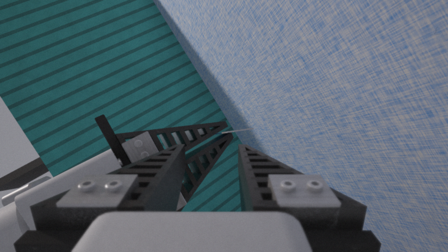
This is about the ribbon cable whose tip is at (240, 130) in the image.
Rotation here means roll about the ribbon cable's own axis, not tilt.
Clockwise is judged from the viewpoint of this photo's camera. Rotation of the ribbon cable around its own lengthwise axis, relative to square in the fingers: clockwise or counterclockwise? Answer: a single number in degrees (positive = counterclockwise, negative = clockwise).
-20.3
